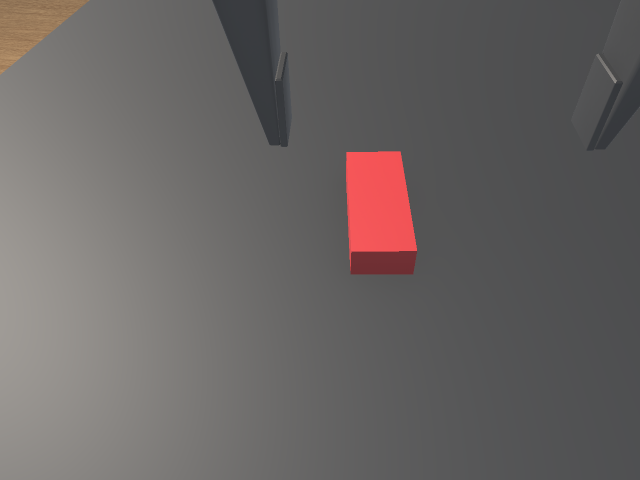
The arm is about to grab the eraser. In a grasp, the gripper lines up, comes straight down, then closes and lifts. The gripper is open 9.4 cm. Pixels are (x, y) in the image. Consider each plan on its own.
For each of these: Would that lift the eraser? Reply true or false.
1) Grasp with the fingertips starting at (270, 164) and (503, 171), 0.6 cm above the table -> true
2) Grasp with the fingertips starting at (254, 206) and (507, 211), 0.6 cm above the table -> true
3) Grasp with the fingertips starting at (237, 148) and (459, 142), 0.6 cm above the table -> false
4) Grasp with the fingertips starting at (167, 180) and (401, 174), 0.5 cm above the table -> false
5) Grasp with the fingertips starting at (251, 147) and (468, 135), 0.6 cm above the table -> false
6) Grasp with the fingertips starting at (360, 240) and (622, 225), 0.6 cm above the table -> false
